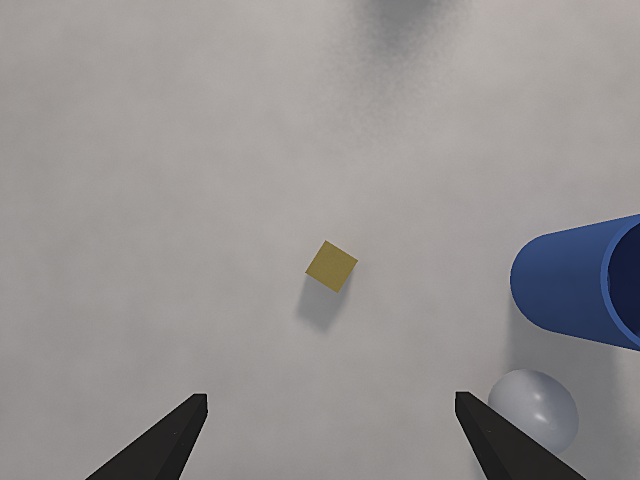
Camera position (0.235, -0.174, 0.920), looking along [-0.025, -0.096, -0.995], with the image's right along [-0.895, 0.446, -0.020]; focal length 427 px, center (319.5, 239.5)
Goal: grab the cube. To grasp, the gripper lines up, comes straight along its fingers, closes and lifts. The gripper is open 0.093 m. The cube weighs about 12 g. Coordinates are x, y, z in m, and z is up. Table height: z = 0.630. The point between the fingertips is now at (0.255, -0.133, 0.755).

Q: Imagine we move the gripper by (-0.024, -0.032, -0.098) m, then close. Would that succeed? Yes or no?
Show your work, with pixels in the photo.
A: Open fingertips: (265, 292) and (417, 290)
Their height above the table: 0.027 m
Way in: clear.
Between the pads: nothing. They close 0.002 m short of it.
Answer: No

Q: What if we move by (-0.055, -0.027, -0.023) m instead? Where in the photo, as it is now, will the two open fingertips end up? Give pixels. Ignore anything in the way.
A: (309, 273) and (523, 270)
